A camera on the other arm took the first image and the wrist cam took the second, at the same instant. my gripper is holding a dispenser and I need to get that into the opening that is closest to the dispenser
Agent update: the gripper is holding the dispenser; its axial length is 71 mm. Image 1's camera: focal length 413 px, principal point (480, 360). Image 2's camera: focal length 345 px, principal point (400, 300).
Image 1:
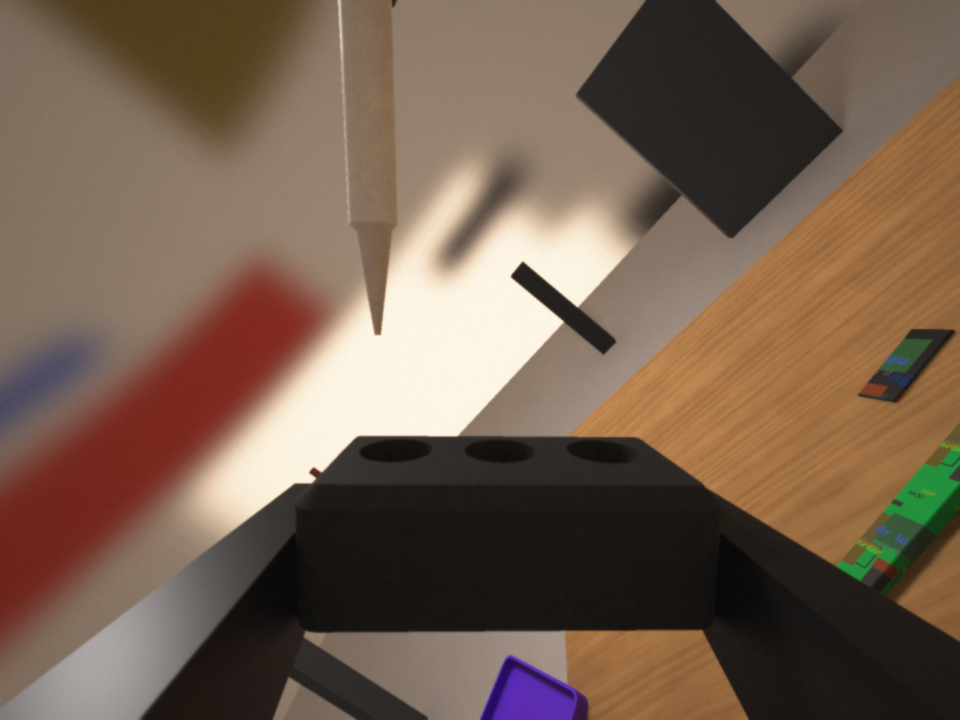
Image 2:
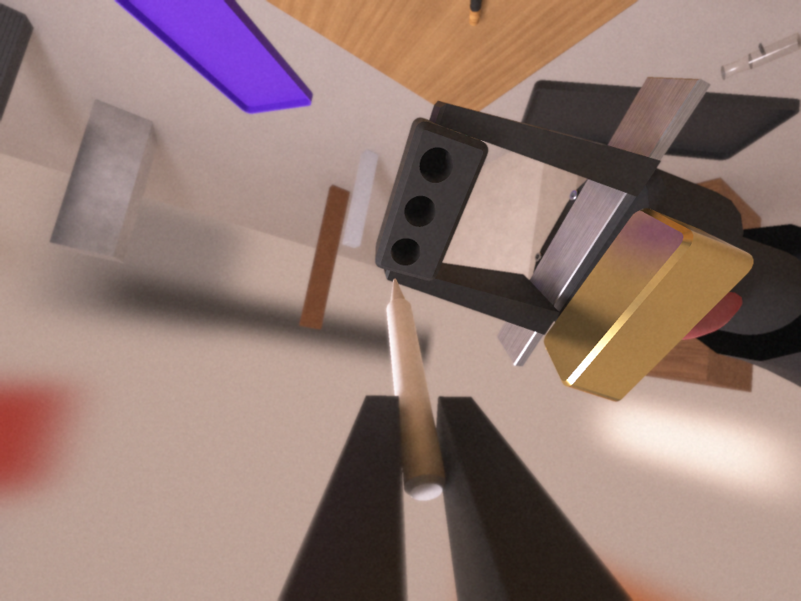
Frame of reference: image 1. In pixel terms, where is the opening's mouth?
(396, 449)
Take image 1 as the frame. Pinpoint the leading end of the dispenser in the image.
(377, 335)
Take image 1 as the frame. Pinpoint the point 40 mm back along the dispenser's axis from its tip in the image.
(367, 61)
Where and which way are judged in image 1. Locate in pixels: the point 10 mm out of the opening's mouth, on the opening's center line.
(395, 386)
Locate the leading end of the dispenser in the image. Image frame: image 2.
(394, 279)
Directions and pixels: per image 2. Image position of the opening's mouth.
(405, 252)
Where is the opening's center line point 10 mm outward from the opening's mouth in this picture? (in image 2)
(407, 263)
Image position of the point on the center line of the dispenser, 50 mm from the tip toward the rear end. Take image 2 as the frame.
(412, 395)
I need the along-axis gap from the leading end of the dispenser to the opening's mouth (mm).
17.7 mm
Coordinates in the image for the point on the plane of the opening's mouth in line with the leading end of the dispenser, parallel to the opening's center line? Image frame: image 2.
(393, 257)
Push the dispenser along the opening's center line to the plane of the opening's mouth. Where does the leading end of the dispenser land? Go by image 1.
(378, 442)
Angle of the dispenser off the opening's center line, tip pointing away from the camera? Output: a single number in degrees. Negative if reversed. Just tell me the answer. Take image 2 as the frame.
-1.9
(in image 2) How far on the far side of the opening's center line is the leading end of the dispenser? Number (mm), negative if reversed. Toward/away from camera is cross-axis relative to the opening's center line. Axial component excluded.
1.8
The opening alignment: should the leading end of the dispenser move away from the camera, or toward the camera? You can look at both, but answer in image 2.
toward
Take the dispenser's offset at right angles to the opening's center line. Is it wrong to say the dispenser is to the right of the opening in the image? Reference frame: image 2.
Yes
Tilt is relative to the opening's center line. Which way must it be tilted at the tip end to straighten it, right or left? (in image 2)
right
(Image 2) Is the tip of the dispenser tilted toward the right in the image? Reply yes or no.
no
